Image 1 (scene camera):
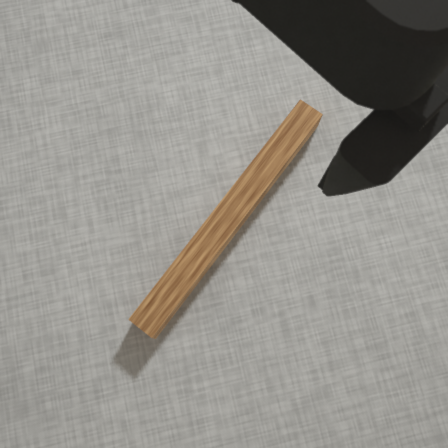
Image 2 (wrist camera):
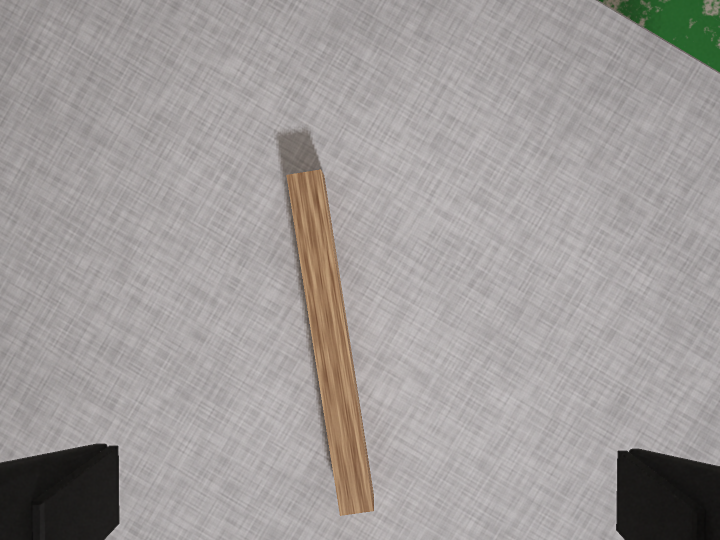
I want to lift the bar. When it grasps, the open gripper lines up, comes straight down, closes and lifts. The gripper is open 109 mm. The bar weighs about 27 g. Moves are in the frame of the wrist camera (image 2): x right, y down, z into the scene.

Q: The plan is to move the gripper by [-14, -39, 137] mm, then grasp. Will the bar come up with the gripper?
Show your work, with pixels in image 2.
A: Open fingertips: [224, 286] and [444, 287]
Their height above the table: 5 mm
Way in: clear.
The fingers overlap it by 11 mm from their tips.
Width at the pads: 17 mm
Once gripped, the pads press on it head-on.
Weight: about 27 g
Center of mass: [331, 341], 26 mm horizontally from the middle of where it's gripped
The pads can hold that.
Answer: Yes

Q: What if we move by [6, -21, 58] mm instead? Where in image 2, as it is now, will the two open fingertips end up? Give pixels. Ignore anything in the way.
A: [221, 347] and [545, 349]

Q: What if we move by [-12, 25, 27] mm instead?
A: [124, 530] and [520, 536]

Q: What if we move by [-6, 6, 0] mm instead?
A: [94, 509] and [590, 515]

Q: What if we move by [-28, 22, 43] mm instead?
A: [96, 496] and [452, 501]

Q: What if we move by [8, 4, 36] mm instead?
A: [206, 445] and [580, 449]

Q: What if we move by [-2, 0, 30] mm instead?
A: [163, 438] and [551, 442]
